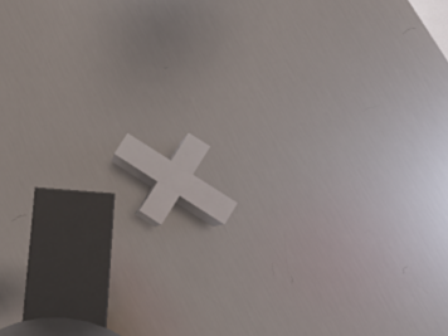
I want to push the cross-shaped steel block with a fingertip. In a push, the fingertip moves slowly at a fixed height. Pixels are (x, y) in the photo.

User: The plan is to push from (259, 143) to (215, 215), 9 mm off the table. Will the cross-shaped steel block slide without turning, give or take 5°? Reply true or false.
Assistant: false
